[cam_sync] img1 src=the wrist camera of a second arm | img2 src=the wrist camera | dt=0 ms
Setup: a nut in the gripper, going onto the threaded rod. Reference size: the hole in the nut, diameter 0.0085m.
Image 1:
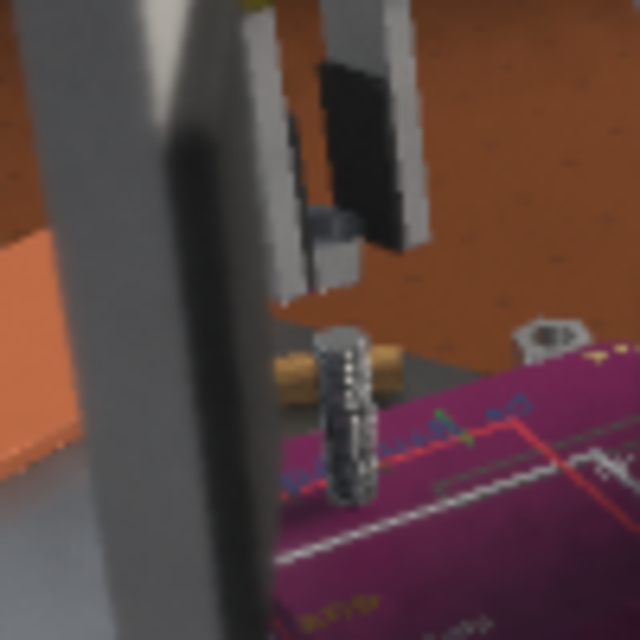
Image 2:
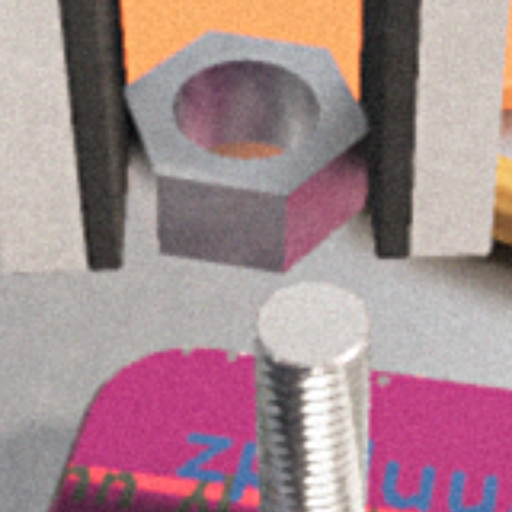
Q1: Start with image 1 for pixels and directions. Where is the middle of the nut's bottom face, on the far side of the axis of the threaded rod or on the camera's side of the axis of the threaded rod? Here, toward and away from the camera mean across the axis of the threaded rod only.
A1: camera's side

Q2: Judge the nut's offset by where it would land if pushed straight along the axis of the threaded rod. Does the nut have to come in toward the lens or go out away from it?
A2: out

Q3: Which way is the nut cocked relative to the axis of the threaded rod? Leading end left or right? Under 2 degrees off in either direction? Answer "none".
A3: left

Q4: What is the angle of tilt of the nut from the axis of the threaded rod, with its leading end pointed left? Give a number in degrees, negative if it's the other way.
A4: +4
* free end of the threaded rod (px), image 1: (340, 338)
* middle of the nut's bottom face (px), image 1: (315, 269)
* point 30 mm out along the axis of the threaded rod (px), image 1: (324, 149)
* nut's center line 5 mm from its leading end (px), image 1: (315, 237)
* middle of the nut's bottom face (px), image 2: (244, 190)
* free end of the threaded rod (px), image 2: (312, 322)
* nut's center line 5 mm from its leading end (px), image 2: (245, 130)
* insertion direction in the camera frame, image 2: [-0.03, 0.78, 0.62]
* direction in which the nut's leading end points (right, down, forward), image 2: [-0.07, 0.75, 0.66]
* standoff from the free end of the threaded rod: 13.3 mm
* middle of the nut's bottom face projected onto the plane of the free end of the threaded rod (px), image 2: (249, 339)
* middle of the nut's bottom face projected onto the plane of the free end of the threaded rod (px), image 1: (323, 351)

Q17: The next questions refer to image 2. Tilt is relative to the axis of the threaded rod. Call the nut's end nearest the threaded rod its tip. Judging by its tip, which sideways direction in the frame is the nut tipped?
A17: Left

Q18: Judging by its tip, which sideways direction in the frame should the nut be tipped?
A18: Right
